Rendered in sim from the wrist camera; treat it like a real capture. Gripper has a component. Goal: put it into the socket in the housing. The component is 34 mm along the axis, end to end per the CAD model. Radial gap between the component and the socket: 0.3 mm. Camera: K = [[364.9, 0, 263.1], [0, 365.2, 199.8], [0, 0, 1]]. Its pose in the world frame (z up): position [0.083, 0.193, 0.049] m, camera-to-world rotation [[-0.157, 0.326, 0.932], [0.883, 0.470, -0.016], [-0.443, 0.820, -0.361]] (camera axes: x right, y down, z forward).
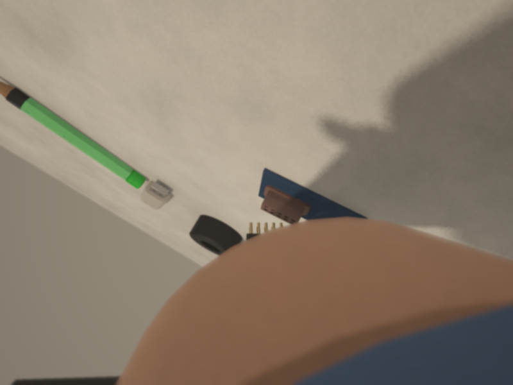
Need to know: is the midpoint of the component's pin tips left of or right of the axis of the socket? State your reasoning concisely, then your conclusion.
Tip at (265, 225), socket at (279, 215)
Gap along the axis ≈ 7.4 mm
Pushed straight in, it lands at (272, 211)
Its miss has a component of 7.3 px left
Scale that way ≈ 2.12 px/mm
Offset = 7.3 / 2.12 = 3.4 mm
=> left
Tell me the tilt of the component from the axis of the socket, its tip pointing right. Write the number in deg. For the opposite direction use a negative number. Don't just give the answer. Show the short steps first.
Tip at (265, 225)
10 mm back along its center line: (266, 243)
If it were straight, that would be at (256, 243)
The difference has a component of 9.6 px right
At about 2.21 px/mm, that's 9.6 / 2.21 = 4.3 mm
Its back end leans asin(4.3 / 10) = 25° that way, so its tip points left
=> -25
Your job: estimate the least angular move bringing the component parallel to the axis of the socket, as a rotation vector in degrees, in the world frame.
[26, 18, 0]
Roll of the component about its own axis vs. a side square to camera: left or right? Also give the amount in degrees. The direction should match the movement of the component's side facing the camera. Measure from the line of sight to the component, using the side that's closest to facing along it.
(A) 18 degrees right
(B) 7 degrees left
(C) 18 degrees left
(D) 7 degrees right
D
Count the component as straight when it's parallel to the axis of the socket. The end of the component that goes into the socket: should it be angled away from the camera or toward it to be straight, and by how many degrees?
Toward the camera, 18°
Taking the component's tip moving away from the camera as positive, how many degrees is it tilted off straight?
18°
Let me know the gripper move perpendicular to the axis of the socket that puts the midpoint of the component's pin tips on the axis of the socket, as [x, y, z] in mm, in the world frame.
[-0.4, 3.4, 0.0]
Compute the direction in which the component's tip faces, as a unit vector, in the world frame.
[0.30, -0.43, -0.85]
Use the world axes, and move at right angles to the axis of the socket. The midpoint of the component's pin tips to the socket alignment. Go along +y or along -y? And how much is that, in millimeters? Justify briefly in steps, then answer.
Move right ≈ 3.4 mm, along [-0.03, 1.00, 0.00]
Move farther from the camera ≈ -0.3 mm, along [1.00, 0.03, 0.00]
y: 3.4 × 1.0 + -0.3 × 0.03 = 3.4 mm
=> +y, 3.4 mm
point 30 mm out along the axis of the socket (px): (250, 271)
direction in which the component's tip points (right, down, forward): [-0.04, -0.80, 0.59]
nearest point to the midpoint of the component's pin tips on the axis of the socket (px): (272, 228)
